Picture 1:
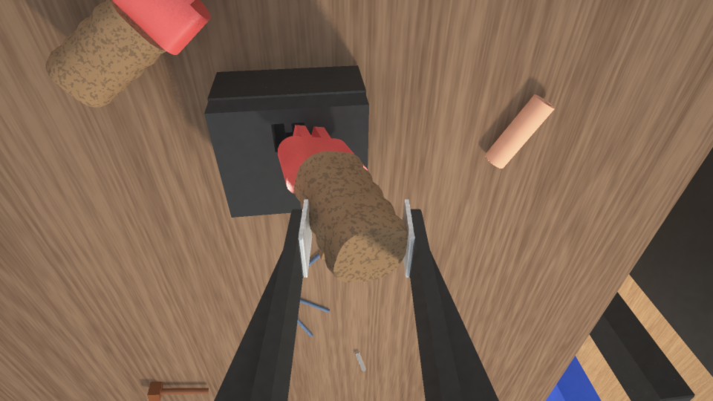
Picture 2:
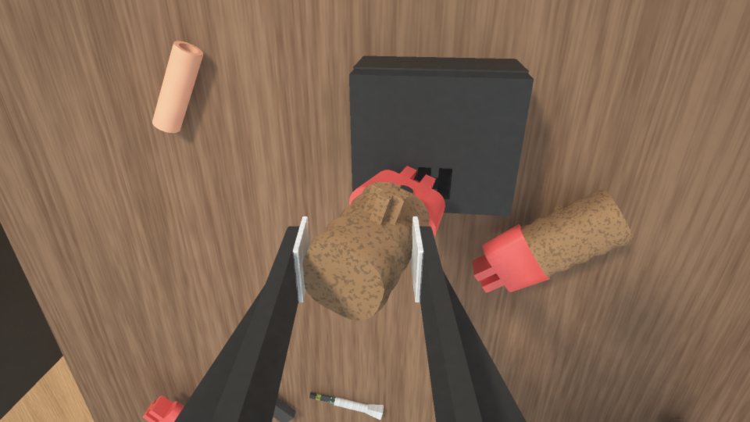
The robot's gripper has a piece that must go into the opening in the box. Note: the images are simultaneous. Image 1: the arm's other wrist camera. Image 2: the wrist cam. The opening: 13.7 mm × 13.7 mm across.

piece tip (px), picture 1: (306, 138)
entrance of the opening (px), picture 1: (289, 137)
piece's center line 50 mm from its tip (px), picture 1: (348, 213)
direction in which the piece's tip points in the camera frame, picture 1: [-0.37, -0.61, 0.70]
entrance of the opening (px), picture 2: (434, 183)
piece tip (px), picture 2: (416, 184)
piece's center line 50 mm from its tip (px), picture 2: (369, 245)
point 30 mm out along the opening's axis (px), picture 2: (434, 219)
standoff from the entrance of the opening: 2.0 mm
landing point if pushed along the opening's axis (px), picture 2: (416, 182)
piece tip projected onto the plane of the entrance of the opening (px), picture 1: (306, 136)
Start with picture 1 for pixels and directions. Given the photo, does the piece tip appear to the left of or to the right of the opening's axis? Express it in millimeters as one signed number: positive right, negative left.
7.0
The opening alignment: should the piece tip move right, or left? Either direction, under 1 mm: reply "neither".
left
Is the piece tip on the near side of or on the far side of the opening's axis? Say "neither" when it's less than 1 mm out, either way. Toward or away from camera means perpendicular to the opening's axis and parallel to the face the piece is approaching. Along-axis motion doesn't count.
neither
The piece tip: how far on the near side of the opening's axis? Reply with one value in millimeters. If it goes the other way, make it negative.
0.7
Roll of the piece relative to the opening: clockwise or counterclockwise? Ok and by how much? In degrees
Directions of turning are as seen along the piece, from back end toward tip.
clockwise, 17 degrees
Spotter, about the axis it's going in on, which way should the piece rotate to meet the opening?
Counterclockwise
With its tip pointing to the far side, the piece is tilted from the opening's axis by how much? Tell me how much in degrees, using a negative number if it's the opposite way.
0
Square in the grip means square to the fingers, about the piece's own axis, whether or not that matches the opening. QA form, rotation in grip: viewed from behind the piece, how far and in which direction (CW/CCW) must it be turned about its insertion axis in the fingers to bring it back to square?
17° CCW
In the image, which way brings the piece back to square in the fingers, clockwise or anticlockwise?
anticlockwise
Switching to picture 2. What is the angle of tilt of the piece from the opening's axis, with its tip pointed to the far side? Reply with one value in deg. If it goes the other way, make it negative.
1
